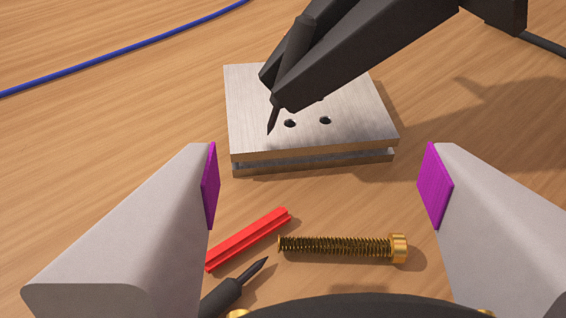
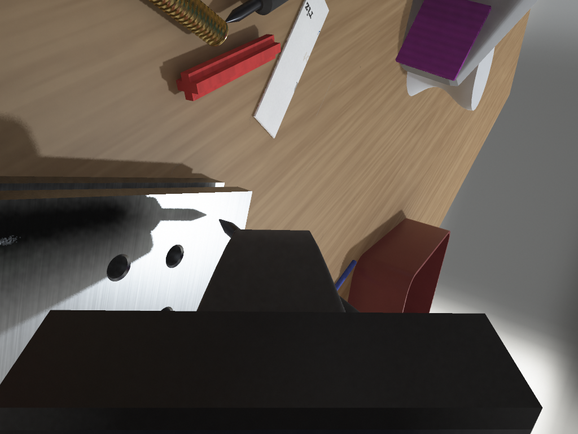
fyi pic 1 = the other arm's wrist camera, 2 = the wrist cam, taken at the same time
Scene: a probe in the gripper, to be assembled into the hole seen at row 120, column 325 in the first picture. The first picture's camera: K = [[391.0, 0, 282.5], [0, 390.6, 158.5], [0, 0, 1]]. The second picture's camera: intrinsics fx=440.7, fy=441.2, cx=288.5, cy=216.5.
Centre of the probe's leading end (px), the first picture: (267,135)
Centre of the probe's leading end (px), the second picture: (219,219)
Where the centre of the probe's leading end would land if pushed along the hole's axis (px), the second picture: (211,216)
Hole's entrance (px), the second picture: (119,267)

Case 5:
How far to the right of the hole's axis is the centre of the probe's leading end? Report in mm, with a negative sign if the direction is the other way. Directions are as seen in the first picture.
-28

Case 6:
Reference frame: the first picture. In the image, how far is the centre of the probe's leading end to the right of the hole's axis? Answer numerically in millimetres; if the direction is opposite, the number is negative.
-28
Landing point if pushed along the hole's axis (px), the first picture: (267,139)
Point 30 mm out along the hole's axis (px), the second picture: (220,317)
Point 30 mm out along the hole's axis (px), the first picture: (332,69)
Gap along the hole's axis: 3 mm

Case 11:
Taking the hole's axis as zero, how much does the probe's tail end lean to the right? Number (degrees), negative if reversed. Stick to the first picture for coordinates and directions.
15

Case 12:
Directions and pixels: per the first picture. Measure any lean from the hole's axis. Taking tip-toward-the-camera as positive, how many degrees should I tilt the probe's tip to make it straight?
-13 degrees
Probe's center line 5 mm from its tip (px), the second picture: (228,227)

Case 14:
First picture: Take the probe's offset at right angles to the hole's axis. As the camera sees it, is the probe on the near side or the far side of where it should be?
the near side

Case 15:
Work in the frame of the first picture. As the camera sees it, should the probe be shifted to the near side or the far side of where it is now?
the far side
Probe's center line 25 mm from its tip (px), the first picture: (283,88)

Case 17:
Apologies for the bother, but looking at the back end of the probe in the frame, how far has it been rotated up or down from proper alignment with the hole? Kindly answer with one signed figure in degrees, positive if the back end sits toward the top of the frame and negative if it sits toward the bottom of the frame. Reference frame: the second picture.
-15°

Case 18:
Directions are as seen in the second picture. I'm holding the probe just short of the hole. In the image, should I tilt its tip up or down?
Down
